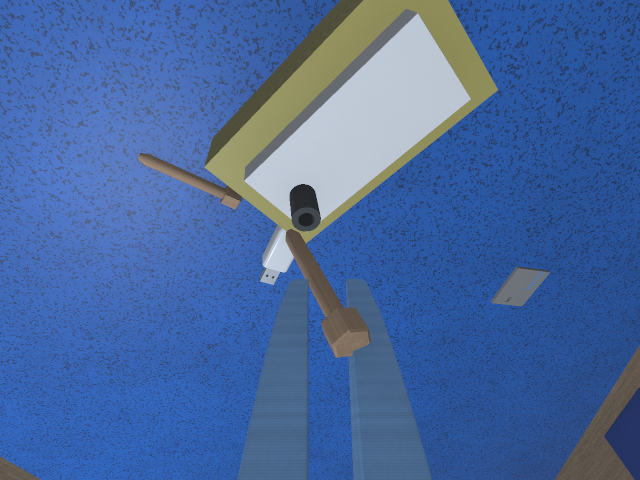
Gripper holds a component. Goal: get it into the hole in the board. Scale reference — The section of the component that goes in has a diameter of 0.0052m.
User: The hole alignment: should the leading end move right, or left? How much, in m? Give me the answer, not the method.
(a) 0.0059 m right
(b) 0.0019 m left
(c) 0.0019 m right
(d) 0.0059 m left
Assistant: a

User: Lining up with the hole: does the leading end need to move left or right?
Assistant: right

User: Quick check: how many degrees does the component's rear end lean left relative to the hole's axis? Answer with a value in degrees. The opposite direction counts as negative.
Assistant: -15

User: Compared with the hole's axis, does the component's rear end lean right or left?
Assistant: right
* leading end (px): [290, 232]
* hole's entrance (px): [306, 219]
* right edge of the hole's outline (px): [314, 218]
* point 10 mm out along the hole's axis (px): [309, 237]
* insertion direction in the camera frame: [-0.10, -0.61, 0.79]
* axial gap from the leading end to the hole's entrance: 0.0070 m
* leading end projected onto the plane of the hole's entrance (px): [289, 220]
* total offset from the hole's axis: 0.0059 m
